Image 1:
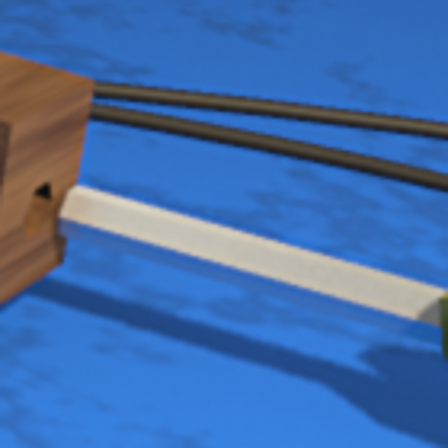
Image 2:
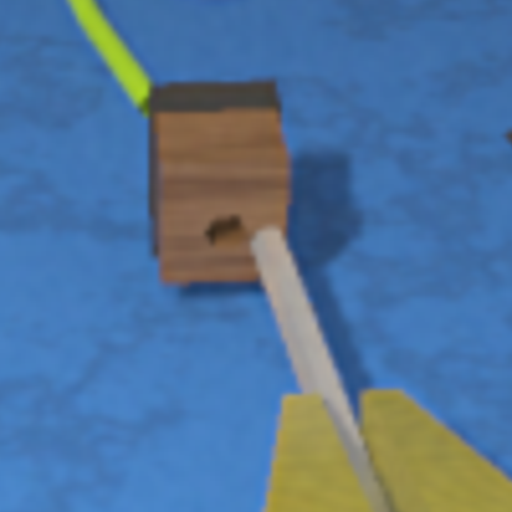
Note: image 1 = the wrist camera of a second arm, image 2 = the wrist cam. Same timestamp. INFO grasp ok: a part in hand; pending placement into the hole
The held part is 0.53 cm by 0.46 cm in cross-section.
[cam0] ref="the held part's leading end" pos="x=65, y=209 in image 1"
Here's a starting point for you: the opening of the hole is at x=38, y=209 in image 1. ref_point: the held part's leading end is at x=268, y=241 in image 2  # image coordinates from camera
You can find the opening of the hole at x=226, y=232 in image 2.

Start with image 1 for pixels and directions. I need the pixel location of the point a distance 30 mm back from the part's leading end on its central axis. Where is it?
x=358, y=293

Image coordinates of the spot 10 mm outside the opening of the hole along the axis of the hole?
x=130, y=240

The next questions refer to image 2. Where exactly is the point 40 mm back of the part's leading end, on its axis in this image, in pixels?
x=335, y=421

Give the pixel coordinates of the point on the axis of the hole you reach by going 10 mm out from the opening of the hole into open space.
x=232, y=272

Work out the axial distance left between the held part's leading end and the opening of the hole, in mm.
0.4 mm

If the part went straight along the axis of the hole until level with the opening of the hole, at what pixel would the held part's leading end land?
x=267, y=239

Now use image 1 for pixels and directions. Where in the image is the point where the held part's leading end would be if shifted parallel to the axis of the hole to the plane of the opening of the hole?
x=62, y=208

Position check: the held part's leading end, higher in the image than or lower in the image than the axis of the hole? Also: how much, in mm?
higher, 0.9 mm

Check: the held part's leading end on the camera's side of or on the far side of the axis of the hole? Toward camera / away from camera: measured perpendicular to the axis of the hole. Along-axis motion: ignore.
far side

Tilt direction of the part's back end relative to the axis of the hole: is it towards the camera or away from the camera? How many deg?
away, 5°

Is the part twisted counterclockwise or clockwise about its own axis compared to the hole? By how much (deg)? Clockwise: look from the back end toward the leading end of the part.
Unclear from this view: somewhere between 17° clockwise and 11° counterclockwise. I'd look again from closer, or from another side.
